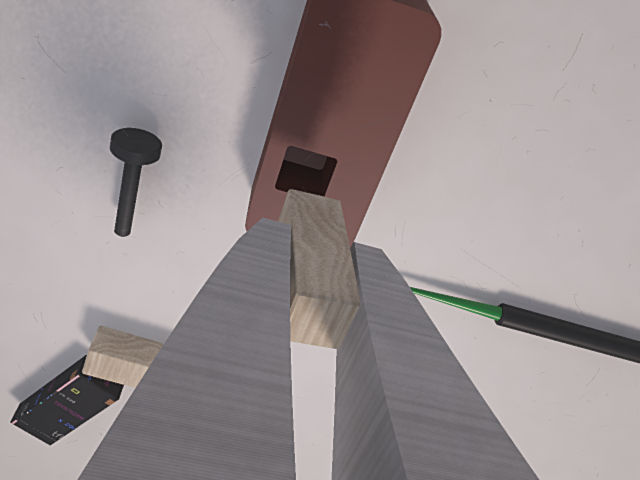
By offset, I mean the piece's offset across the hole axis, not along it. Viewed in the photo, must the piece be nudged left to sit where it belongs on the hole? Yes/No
Yes
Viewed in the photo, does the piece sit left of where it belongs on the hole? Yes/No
No
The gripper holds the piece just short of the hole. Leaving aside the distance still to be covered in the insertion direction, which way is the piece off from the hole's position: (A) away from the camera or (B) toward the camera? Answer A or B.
A
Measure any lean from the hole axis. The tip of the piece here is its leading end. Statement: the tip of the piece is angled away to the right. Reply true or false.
false
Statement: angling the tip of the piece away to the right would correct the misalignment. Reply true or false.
true
